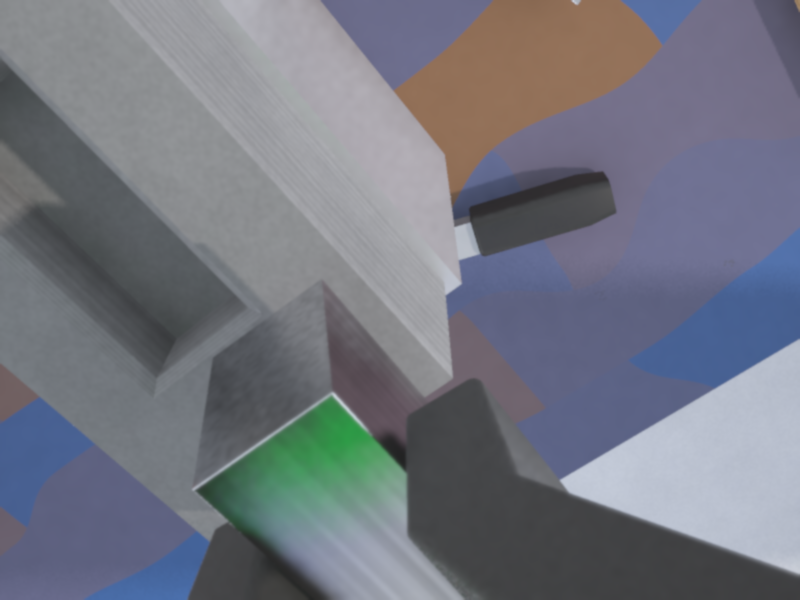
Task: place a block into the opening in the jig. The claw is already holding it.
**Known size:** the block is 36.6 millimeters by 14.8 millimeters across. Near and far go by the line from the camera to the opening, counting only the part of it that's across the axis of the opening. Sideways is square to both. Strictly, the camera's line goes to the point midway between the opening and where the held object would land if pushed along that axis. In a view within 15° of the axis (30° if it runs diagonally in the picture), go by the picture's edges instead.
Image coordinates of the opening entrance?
(81, 237)
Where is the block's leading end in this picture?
(368, 428)
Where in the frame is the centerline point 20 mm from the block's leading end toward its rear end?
(387, 547)
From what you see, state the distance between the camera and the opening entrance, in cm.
10.4 cm
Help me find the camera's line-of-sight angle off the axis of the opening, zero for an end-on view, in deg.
30°
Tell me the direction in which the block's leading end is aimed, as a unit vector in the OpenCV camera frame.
[-0.12, -0.43, 0.89]
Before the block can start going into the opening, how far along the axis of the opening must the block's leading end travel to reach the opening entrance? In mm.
8.4 mm
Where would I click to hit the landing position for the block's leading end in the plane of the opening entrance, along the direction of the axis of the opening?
(371, 389)
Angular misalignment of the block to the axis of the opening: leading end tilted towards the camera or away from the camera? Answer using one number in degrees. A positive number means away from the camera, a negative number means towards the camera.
4
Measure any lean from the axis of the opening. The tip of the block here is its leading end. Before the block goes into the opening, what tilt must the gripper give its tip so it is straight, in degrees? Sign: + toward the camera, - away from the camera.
+4°
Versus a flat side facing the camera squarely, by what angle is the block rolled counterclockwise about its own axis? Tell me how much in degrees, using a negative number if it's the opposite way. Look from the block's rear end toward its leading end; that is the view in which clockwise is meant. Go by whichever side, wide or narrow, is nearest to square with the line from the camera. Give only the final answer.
29
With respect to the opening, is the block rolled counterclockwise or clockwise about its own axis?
Clockwise
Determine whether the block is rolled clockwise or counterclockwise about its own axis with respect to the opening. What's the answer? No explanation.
Clockwise
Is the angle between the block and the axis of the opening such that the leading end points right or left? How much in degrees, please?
Left, 7°
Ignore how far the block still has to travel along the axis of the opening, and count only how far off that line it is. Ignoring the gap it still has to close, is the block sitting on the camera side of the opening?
No
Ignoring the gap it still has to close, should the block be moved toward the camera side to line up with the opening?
Yes
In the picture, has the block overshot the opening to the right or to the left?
It has overshot to the right.
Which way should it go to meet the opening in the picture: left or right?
Left
